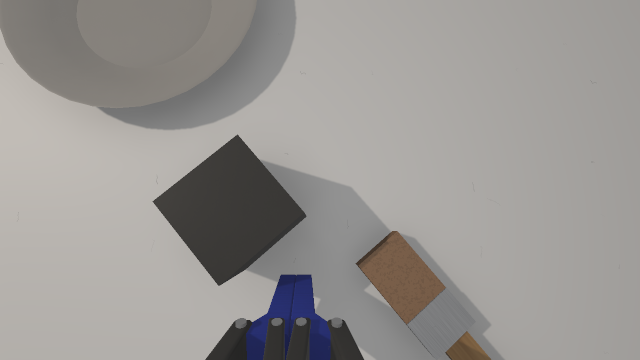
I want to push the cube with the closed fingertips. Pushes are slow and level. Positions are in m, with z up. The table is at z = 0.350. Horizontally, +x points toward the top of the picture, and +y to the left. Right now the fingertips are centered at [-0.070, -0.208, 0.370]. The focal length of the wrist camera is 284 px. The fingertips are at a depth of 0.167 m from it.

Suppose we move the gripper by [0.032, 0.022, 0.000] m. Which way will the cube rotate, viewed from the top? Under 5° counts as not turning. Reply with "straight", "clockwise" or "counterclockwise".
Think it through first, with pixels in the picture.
The push goes from [296, 291] to [260, 236].
In the picture, it goes mostly up.
The center of mass is at [241, 210].
The push's line passes through the center of mass.
Pushing up, through the center of mass, slides it with almost no turn.
Answer: straight
